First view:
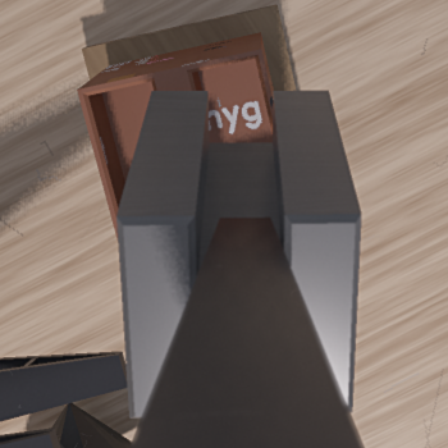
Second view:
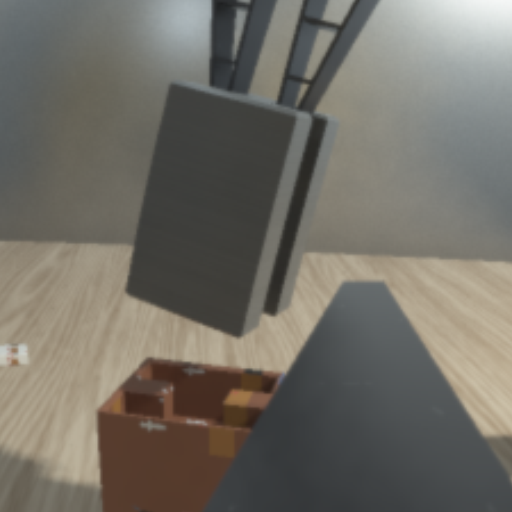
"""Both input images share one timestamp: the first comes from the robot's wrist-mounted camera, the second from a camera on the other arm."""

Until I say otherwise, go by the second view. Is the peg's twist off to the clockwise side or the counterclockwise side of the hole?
clockwise

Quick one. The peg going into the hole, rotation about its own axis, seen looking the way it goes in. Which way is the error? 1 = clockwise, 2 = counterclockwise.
1

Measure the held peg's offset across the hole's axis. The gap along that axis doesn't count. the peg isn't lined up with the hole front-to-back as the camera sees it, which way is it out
back, away from the camera

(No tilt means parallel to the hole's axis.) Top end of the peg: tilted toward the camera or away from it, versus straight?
Toward

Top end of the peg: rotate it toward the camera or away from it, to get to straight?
Away

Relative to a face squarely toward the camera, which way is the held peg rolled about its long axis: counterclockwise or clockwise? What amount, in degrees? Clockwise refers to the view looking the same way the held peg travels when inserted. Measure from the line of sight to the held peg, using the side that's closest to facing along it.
23 degrees clockwise
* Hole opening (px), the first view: (191,159)
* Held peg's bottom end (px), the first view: (241,169)
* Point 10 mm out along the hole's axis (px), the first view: (188,167)
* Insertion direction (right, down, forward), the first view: [-0.04, -0.21, 0.98]
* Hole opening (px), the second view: (197,390)
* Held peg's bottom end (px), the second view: (210,303)
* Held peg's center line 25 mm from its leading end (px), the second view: (226,230)
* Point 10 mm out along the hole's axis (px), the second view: (197,361)
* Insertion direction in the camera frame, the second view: [-0.10, 0.97, 0.22]
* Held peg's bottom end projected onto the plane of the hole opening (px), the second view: (208,375)
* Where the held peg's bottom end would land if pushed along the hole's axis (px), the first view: (242,148)

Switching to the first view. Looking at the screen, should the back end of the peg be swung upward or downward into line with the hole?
upward
